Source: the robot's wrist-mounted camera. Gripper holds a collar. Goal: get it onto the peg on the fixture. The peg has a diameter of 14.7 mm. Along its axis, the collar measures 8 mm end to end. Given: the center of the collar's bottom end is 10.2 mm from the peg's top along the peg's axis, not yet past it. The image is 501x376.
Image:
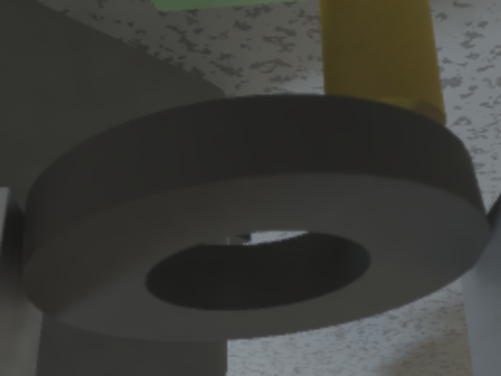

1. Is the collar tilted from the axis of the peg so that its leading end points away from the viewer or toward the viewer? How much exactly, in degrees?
Away, 1°

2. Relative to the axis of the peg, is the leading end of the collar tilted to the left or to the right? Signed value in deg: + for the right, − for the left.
-6

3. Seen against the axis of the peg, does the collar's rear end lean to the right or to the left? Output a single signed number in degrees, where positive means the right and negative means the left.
6

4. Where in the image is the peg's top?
x=386, y=125

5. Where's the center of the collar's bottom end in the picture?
x=251, y=204

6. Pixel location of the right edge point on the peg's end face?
x=446, y=123

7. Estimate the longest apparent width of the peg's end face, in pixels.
120 px

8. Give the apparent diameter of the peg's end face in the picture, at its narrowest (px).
52 px

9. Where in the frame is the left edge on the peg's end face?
x=326, y=128

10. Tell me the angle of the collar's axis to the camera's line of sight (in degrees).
67°

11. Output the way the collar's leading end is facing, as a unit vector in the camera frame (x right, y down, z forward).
[-0.09, -0.81, 0.57]

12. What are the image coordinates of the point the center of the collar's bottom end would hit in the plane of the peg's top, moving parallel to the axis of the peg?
x=250, y=126

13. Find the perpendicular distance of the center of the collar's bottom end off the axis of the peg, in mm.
16.7 mm
